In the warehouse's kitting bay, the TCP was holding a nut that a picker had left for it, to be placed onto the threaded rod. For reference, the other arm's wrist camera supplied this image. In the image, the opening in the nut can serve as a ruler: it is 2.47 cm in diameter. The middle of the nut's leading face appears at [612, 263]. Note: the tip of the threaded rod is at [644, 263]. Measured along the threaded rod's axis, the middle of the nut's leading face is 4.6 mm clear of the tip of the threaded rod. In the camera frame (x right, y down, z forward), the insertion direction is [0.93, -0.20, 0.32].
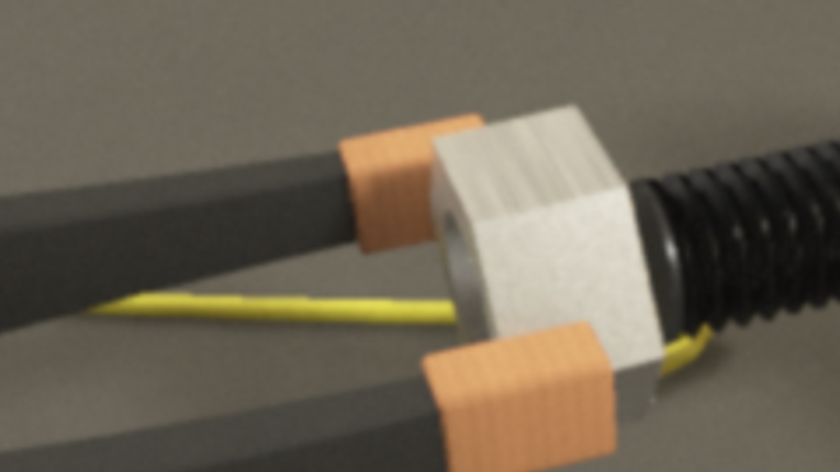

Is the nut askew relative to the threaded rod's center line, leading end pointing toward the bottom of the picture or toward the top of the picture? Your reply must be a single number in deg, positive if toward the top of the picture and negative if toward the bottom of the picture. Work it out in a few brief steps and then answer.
Leading end at [612, 263]
20 mm back along its center line: [471, 298]
If it were straight, that would be at [471, 294]
The difference has a component of 4.5 px toward the bottom of the picture
At about 7.43 px/mm, that's 4.5 / 7.43 = 0.6 mm
Its tail end leans asin(0.6 / 20) = 2° that way, so its leading end points toward the top of the picture
So: +2
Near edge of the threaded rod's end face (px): [664, 259]
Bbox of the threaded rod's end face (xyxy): [619, 186, 671, 340]
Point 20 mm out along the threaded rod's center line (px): [505, 294]
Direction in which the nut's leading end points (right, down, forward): [0.92, -0.23, 0.30]
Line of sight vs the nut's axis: 78°
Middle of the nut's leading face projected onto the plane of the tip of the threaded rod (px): [643, 256]
